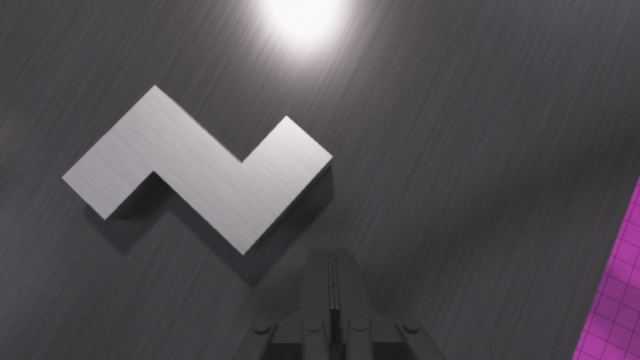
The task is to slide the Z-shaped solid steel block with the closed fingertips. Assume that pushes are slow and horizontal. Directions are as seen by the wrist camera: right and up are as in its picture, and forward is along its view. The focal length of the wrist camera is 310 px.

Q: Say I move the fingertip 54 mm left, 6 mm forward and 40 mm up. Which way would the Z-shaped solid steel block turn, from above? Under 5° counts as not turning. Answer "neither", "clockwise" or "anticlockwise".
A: neither
